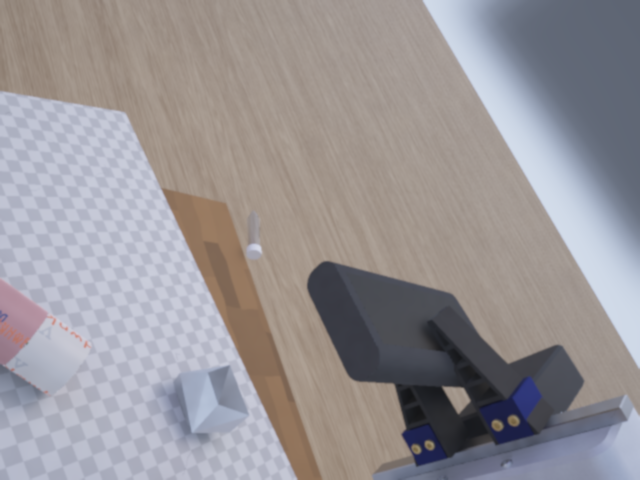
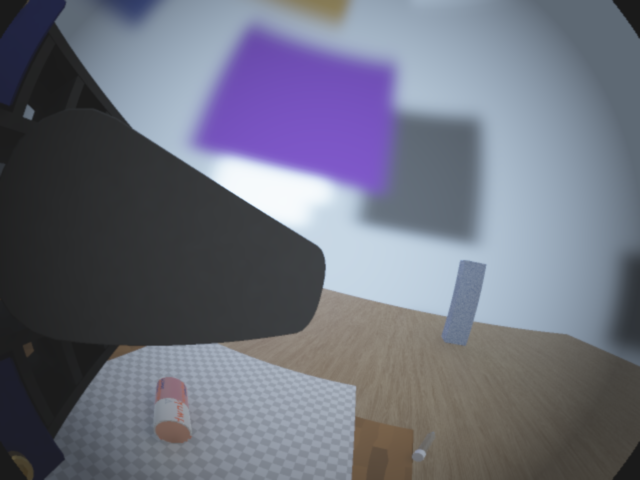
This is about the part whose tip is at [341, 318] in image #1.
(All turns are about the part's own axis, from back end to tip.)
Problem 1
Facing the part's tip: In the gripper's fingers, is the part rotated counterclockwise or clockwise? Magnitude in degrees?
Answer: counterclockwise, 17°

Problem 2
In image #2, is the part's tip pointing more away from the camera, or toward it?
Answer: away
